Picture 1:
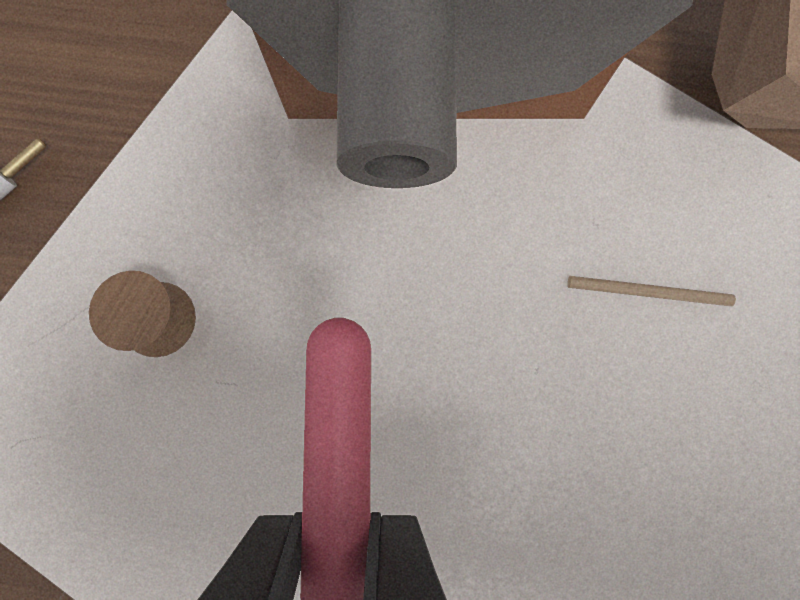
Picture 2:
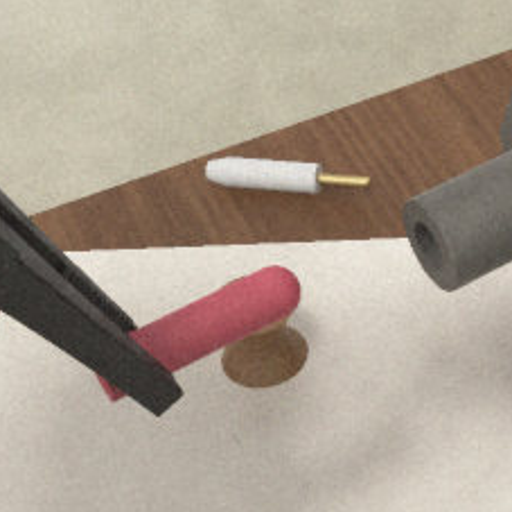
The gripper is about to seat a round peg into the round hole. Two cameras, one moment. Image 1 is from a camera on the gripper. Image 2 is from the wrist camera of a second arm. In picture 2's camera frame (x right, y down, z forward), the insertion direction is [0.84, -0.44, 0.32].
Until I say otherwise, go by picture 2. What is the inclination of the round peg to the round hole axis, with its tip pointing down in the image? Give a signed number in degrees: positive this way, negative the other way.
0
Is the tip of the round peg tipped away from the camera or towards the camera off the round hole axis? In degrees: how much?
0°
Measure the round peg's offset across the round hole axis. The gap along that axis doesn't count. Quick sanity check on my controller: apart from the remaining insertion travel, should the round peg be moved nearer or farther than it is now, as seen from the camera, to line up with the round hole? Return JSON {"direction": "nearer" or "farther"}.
{"direction": "nearer"}
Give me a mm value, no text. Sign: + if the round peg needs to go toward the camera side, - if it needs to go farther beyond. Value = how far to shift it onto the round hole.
9
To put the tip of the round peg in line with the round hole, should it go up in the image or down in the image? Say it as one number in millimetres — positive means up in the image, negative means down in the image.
-6
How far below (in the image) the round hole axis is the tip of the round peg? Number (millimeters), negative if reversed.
-6
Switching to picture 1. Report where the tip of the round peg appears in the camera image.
[339, 318]
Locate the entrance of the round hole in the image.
[396, 168]
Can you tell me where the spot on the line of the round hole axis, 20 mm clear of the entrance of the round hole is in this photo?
[396, 270]
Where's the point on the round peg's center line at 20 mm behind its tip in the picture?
[337, 427]
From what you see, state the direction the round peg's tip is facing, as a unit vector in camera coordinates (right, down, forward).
[0.00, -0.99, 0.16]
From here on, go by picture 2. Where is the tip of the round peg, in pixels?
[297, 280]
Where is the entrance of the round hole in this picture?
[428, 246]
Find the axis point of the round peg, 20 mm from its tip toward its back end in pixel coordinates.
[219, 319]
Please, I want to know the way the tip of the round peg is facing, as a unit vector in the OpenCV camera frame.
[0.84, -0.44, 0.32]
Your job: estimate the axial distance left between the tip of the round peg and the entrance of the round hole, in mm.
29
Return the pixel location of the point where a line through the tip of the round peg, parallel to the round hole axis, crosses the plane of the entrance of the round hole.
[405, 228]
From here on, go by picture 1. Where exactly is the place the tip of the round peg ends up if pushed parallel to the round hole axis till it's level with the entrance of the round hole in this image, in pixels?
[341, 172]
